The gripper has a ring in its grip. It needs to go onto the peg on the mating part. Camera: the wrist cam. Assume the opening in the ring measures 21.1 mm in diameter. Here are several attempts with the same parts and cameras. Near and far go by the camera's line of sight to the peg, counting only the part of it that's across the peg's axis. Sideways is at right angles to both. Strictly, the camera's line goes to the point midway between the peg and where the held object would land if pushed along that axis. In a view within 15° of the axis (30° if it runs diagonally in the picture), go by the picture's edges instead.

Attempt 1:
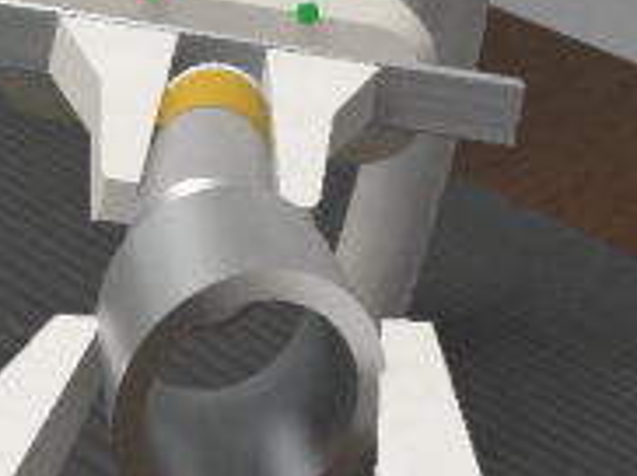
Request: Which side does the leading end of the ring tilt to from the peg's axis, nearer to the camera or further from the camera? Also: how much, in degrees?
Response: 5° nearer

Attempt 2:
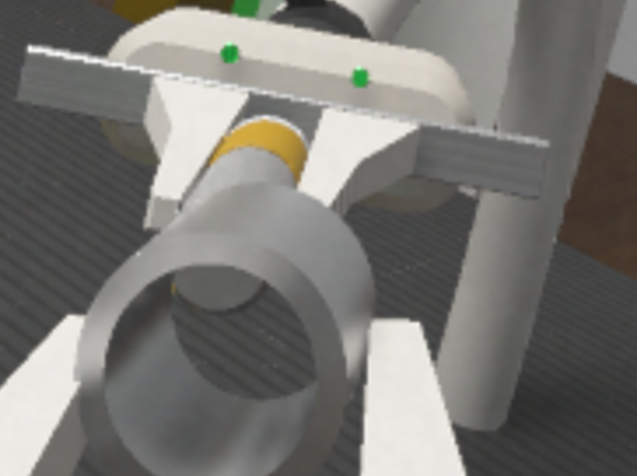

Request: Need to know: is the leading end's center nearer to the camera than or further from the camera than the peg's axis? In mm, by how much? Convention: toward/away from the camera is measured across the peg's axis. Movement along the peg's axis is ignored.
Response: 16 mm nearer

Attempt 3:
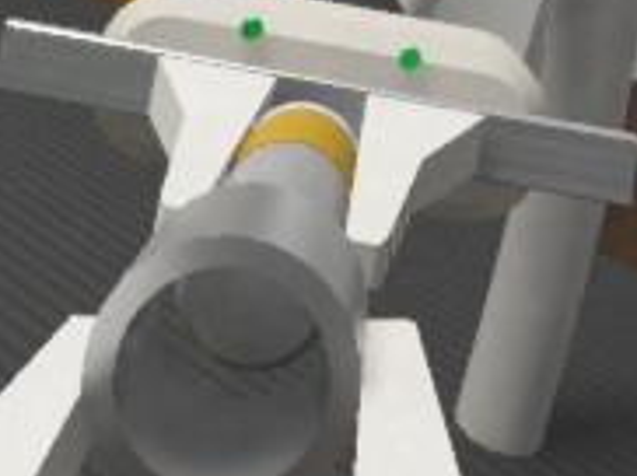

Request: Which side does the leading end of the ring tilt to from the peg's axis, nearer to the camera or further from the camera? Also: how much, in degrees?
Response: 0°

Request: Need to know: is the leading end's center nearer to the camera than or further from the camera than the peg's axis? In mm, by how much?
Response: 0 mm

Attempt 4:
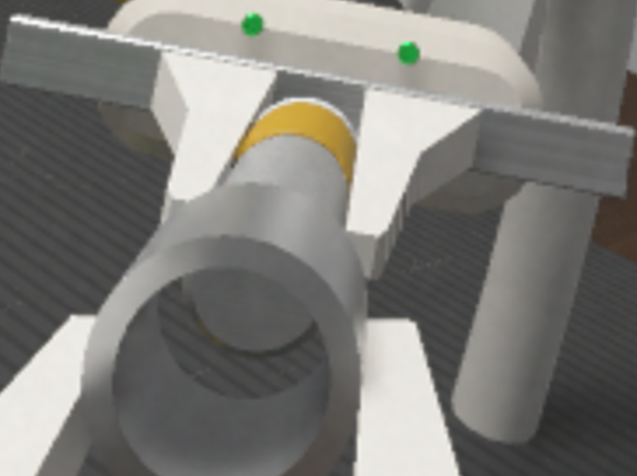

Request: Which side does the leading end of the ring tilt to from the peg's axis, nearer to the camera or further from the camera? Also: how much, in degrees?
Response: 0°

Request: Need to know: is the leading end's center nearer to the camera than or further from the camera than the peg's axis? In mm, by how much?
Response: 0 mm

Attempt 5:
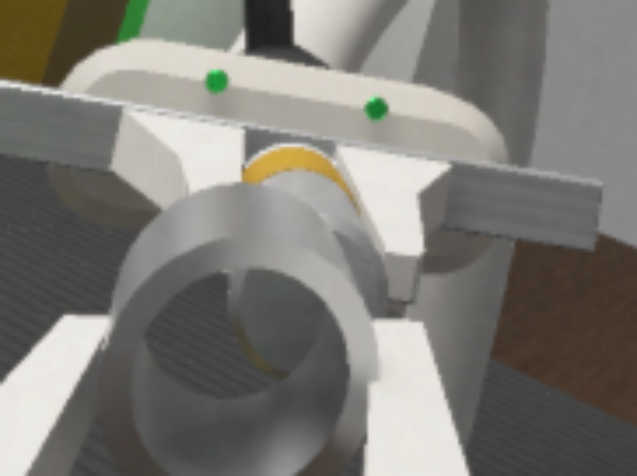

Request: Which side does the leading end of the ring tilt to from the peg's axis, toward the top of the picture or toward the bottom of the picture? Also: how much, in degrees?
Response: 5° up

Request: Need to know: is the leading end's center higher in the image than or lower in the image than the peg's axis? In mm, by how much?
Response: 0 mm

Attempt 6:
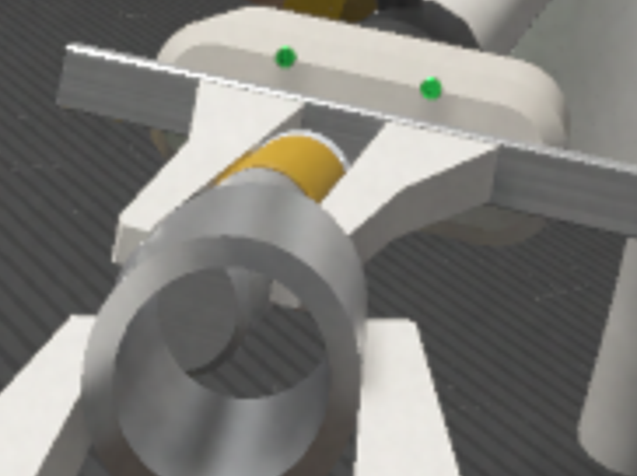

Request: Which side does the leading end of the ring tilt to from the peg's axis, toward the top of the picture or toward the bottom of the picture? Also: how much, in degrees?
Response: 0°

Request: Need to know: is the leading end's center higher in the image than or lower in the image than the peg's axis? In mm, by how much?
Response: 8 mm higher
